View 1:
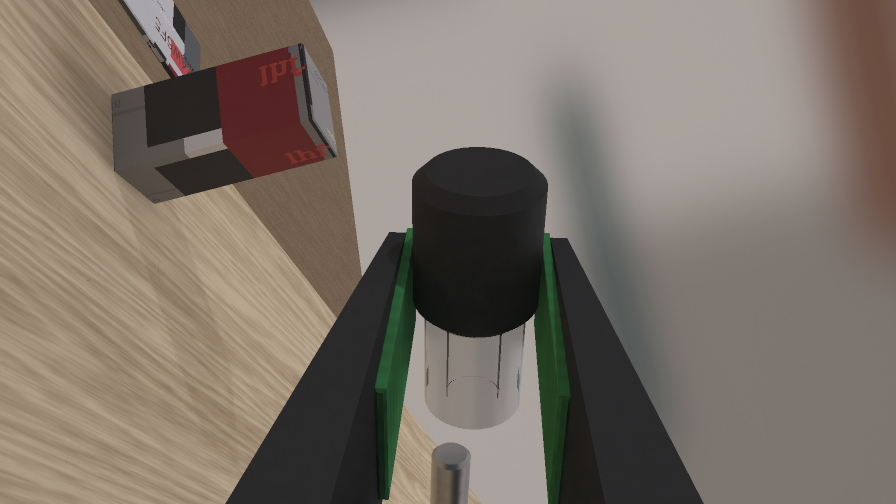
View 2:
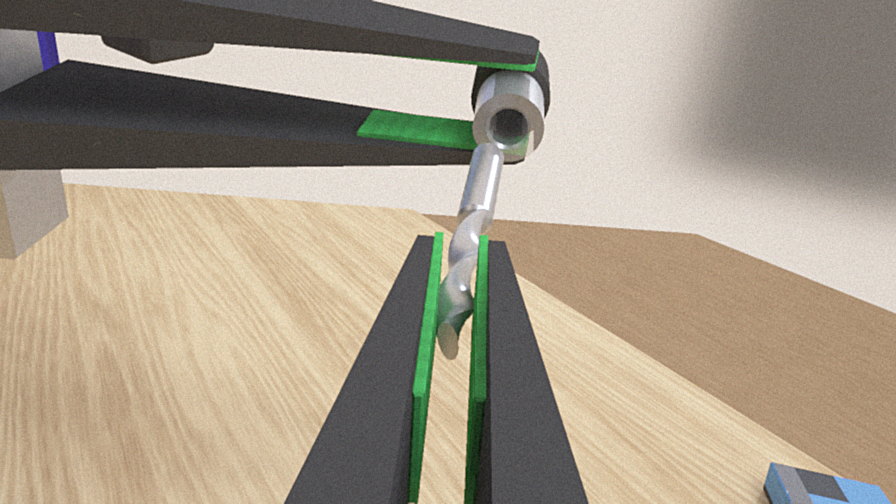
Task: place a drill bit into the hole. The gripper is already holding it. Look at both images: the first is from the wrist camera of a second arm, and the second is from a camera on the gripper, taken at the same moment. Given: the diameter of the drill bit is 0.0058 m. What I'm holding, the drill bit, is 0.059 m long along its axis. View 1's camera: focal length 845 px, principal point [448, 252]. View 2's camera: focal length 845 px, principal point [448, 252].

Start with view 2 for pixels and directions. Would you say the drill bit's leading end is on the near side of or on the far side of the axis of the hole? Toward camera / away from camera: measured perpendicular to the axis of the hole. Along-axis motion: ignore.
far side
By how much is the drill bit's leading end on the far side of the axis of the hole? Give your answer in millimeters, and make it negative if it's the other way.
2.8
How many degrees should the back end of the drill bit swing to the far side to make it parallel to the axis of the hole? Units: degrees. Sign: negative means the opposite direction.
-1.2
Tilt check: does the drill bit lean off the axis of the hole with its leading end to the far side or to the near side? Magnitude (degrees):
near side, 1.2 deg
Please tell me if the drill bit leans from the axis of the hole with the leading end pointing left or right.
right
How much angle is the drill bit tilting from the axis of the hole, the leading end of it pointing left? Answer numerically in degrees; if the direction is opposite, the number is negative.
-2.2
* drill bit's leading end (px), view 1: [451, 453]
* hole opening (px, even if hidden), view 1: [472, 395]
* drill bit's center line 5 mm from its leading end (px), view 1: [450, 478]
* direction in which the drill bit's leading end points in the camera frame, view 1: [0.03, -0.87, -0.50]
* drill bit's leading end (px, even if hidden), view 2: [488, 156]
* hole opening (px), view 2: [508, 128]
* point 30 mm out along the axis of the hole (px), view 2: [503, 192]
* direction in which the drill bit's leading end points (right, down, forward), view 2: [0.13, -0.49, 0.86]
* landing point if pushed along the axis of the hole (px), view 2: [490, 140]
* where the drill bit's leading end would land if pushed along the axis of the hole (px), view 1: [452, 410]
